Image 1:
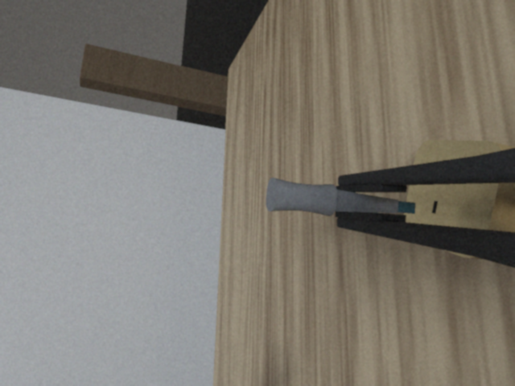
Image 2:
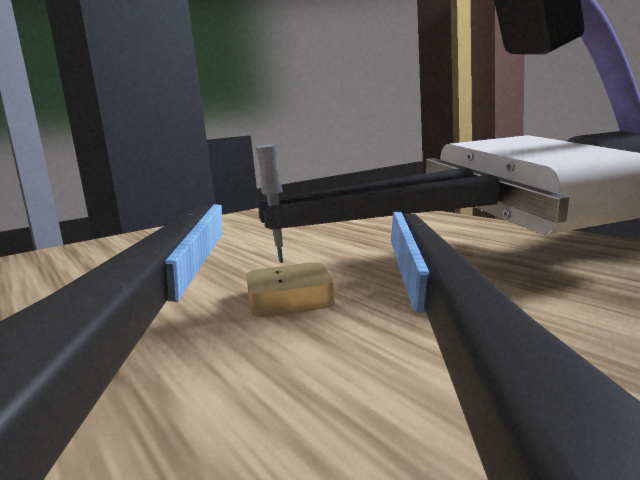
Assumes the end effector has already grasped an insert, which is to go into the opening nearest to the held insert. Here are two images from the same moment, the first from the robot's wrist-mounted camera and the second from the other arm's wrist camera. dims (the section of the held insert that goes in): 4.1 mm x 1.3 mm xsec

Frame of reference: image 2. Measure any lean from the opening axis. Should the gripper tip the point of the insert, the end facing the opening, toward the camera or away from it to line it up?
Toward the camera
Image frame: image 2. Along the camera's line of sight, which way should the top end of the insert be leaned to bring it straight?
Away from the camera
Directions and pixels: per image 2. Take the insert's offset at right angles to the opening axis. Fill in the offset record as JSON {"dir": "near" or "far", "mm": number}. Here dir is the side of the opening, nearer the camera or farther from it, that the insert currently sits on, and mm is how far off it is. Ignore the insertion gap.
{"dir": "near", "mm": 1}
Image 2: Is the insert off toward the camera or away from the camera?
toward the camera
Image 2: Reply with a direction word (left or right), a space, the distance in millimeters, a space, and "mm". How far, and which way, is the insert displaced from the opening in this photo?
right 1 mm
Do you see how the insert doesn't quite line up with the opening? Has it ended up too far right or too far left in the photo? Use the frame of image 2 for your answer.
It's ended up too far right.
